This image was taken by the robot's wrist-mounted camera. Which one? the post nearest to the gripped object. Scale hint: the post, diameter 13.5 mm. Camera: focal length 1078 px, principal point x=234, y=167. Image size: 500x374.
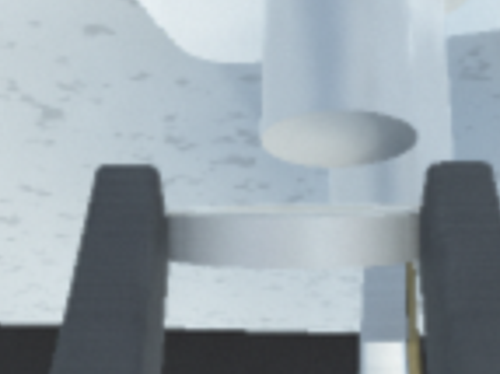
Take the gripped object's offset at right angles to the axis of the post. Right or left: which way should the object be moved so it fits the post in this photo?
right

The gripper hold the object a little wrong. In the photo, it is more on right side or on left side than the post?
Left side

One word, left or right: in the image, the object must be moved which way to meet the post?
right

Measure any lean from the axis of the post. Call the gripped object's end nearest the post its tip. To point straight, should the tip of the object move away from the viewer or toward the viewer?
away

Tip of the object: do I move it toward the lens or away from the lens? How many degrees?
Away from the lens, 20°

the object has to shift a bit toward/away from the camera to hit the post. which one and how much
toward, 3 mm

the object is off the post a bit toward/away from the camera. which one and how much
away, 3 mm

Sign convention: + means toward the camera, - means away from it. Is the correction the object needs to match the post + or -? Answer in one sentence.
The correction is +.
